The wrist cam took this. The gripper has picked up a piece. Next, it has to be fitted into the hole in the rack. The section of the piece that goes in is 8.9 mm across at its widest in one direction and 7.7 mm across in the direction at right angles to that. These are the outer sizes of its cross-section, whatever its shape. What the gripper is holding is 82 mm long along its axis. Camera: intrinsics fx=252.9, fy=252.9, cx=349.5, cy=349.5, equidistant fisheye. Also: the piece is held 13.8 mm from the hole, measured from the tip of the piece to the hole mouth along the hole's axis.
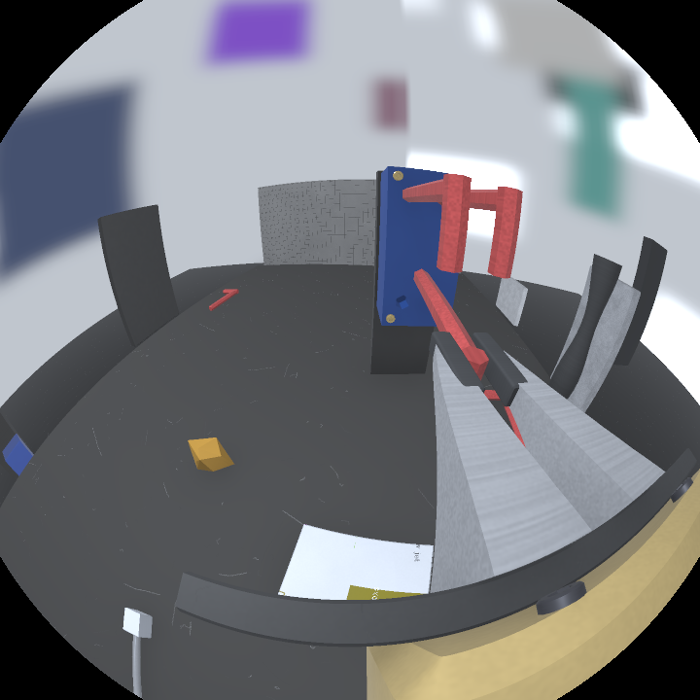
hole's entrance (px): (402, 302)
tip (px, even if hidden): (420, 276)
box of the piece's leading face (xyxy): [414, 269, 426, 282]
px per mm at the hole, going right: 1.5
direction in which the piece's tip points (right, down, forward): [0.04, -0.59, 0.81]
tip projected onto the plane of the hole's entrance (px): (414, 269)
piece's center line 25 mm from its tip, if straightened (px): (434, 290)

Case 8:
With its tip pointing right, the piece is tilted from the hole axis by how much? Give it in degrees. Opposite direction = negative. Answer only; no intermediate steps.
+2

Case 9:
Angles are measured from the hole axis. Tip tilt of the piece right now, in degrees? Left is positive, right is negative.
-2°

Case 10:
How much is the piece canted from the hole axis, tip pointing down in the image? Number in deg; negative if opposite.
-4

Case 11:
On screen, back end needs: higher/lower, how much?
Higher, 4°

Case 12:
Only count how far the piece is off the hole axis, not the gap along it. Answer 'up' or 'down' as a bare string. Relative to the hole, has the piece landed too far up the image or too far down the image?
up

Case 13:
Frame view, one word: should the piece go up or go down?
down
